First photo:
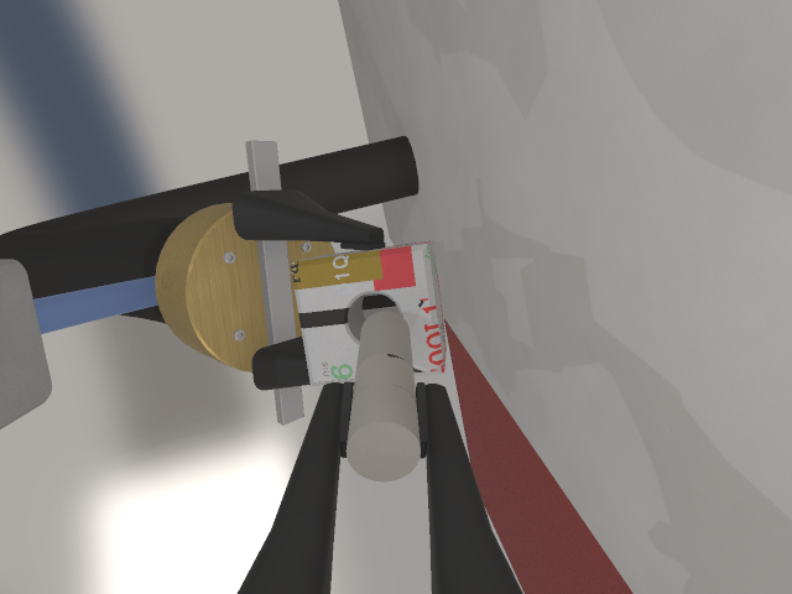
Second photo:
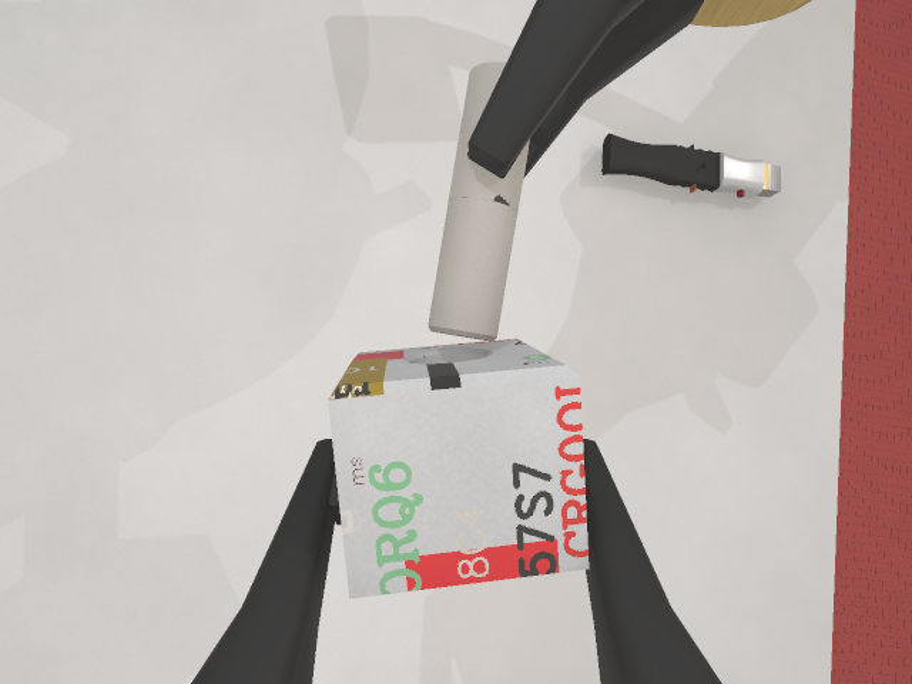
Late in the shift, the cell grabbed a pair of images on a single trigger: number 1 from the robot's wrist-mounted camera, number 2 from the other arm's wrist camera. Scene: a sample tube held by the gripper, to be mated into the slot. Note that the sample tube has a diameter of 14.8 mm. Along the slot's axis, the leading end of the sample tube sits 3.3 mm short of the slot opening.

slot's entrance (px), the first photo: [373, 320]
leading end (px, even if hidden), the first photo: [385, 332]
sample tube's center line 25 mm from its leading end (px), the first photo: [384, 374]
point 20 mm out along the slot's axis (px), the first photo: [361, 334]
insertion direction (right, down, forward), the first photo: [0.12, -0.15, 0.98]
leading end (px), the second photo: [461, 336]
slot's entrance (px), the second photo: [448, 355]
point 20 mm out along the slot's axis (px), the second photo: [440, 257]
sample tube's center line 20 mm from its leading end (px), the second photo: [477, 243]
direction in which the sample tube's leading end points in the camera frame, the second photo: [-0.16, 0.99, 0.01]
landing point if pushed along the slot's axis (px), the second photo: [462, 351]
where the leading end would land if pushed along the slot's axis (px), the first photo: [387, 329]

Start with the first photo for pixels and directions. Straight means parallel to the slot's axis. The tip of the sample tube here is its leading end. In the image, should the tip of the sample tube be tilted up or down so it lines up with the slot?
down

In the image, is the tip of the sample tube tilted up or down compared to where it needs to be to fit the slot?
up

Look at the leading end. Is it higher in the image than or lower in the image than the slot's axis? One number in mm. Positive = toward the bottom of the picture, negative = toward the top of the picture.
2.9

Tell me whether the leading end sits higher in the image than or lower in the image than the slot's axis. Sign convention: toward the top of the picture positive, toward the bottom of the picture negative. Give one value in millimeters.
-2.9
